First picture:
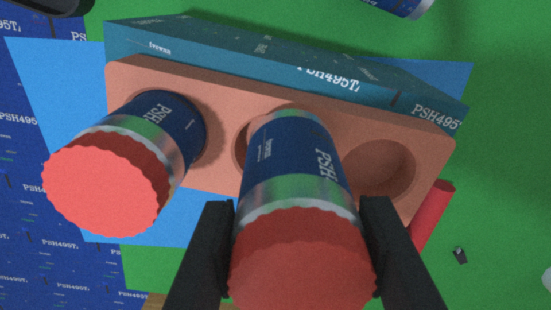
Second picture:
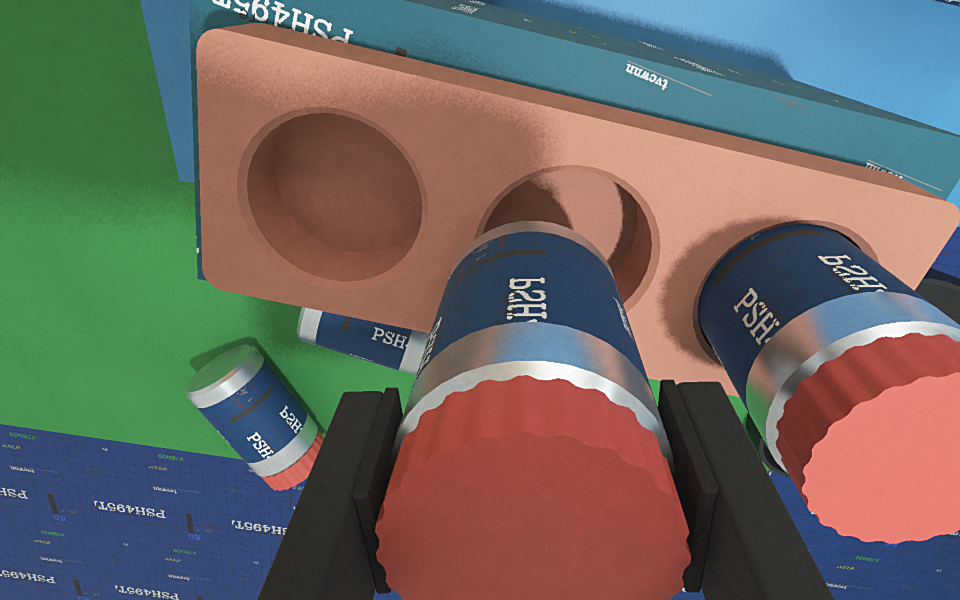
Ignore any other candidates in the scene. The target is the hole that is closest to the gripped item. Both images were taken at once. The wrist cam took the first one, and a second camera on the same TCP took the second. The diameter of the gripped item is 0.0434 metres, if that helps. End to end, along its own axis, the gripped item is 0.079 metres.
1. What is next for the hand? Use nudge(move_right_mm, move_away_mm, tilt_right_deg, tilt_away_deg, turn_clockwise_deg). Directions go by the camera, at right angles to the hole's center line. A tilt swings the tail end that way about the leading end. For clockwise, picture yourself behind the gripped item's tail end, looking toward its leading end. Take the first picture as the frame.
nudge(-8.8, 9.1, -2, -3, 0)
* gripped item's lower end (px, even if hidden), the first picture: [290, 146]
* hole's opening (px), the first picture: [273, 153]
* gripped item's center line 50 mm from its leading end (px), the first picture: [295, 214]
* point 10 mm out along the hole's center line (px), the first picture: [272, 162]
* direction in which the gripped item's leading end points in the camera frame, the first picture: [0.01, -0.53, 0.85]
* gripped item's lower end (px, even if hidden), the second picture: [530, 299]
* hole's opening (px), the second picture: [565, 256]
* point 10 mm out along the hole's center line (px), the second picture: [569, 273]
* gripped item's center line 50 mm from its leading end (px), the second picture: [530, 419]
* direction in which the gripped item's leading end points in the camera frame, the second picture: [0.07, -0.42, 0.90]
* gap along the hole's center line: 0.0073 m
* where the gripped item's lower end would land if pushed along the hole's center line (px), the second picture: [529, 286]
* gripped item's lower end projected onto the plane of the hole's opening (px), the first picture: [290, 140]
